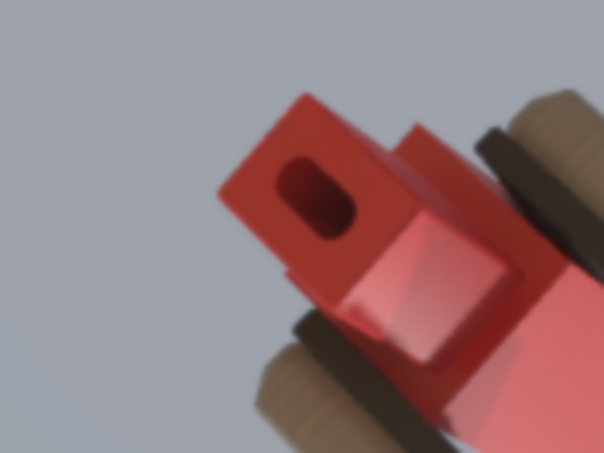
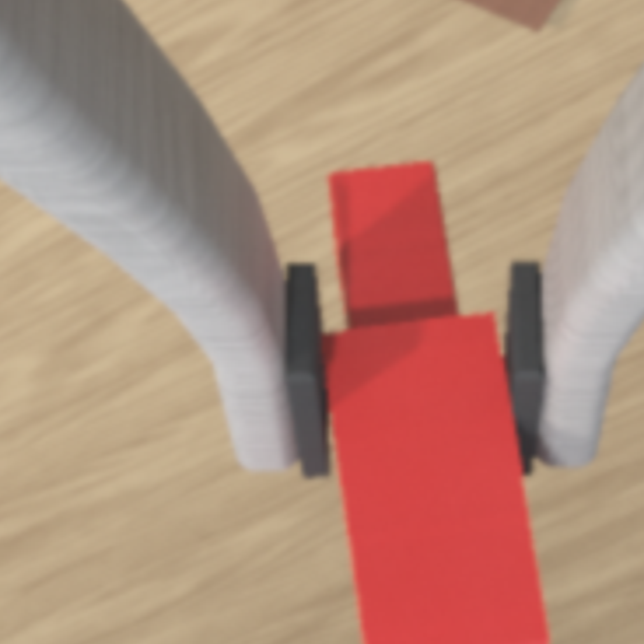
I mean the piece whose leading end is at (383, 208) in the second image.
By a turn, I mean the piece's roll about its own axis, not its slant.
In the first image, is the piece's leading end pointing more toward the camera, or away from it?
toward
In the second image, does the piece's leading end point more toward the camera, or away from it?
away
